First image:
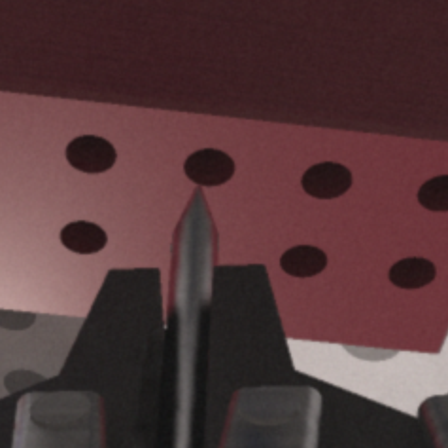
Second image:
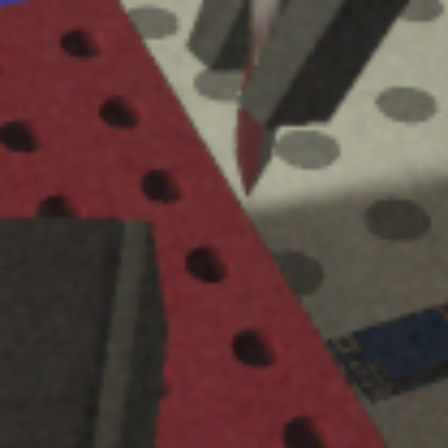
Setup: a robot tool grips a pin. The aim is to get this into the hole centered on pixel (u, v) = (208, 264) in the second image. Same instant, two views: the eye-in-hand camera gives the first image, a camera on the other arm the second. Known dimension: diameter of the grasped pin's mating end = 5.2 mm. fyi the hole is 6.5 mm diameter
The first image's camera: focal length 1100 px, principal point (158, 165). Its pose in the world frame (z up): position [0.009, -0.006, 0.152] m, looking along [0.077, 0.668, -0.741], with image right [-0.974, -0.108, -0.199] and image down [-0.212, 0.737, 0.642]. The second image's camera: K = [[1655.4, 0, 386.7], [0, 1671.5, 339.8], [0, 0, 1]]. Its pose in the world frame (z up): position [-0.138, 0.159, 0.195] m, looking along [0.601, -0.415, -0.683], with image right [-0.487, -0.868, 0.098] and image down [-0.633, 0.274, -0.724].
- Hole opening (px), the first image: (209, 167)
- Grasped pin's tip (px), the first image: (198, 187)
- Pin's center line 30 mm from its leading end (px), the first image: (186, 404)
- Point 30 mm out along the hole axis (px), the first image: (206, 359)
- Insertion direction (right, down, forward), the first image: [0.04, -0.67, 0.74]
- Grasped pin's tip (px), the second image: (247, 193)
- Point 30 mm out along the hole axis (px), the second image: (231, 99)
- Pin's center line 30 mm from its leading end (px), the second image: (271, 12)
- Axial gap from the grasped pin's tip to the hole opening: 9.8 mm
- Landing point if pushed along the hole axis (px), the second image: (239, 243)
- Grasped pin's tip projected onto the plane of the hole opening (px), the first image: (199, 132)
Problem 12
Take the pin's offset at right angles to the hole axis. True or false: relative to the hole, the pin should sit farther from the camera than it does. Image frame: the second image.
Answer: False
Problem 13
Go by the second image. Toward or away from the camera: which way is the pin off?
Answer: Away from the camera
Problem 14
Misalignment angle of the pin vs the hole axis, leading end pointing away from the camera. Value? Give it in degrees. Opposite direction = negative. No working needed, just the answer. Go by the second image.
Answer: -0.9
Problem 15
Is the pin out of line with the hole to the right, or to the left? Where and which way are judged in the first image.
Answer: left
